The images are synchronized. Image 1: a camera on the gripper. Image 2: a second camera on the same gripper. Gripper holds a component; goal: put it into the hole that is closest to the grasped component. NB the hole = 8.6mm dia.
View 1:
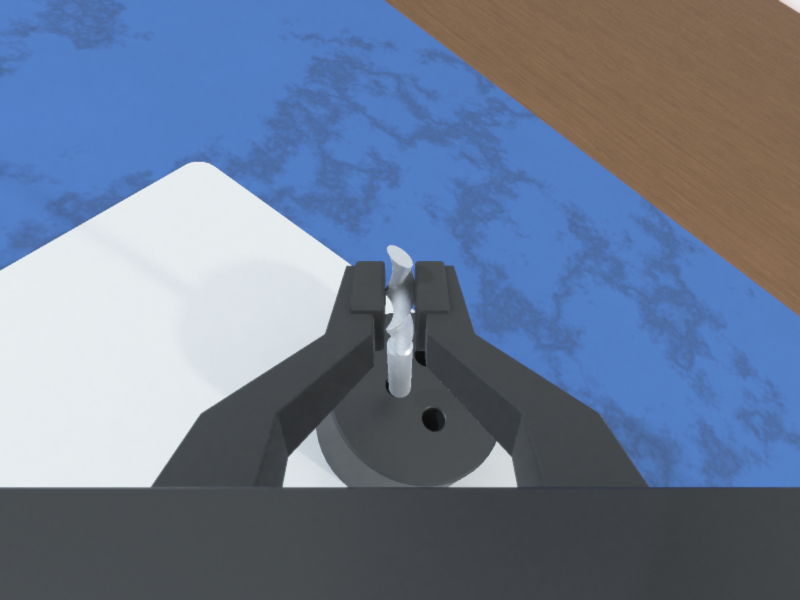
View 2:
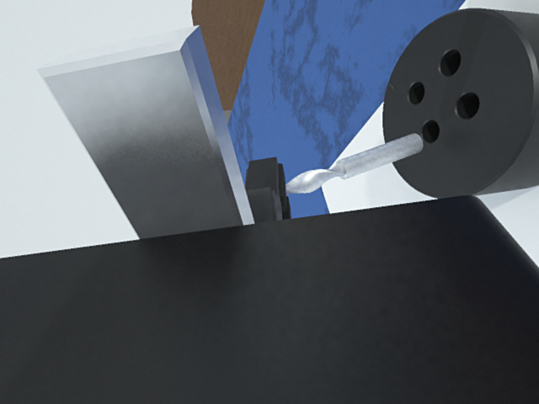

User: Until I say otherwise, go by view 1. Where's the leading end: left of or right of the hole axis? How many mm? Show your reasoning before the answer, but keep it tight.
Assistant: Leading end at (399,388), hole at (397,385)
Gap along the axis ≈ 9.4 mm
Pushed straight in, it lands at (392,398)
Its miss has a component of 4.7 px left
Scale that way ≈ 2.72 px/mm
Offset = 4.7 / 2.72 = 1.7 mm
=> left, 1.7 mm
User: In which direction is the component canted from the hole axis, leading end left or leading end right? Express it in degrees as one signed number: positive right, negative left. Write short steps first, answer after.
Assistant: Leading end at (399,388)
50 mm back along its center line: (399,312)
If it were straight, that would be at (452,313)
The difference has a component of 50.8 px left
At about 3.86 px/mm, that's 50.8 / 3.86 = 13.2 mm
Its back end leans asin(13.2 / 50) = 15° that way, so its leading end points right
=> 15
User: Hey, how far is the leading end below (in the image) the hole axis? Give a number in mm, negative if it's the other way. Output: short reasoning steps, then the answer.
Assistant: Leading end at (399,388), hole at (397,385)
Gap along the axis ≈ 9.4 mm
Pushed straight in, it lands at (392,398)
Its miss has a component of 13.3 px down in the image
Scale that way ≈ 2.64 px/mm
Offset = 13.3 / 2.64 = 5.0 mm
=> 5.0
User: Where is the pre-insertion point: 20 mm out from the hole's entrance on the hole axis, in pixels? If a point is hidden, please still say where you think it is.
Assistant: (413,362)
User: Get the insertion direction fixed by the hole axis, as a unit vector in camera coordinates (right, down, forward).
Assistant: [-0.26, 0.53, 0.81]
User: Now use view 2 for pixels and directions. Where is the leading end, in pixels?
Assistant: (417,142)
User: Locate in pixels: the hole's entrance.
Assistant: (429,131)
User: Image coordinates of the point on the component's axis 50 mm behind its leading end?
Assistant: (294,187)
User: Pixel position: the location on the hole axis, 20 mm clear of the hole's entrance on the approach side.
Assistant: (387,134)
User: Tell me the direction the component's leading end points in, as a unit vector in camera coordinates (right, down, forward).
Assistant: [0.93, -0.34, 0.16]
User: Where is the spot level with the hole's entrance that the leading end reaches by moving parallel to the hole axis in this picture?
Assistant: (437,140)
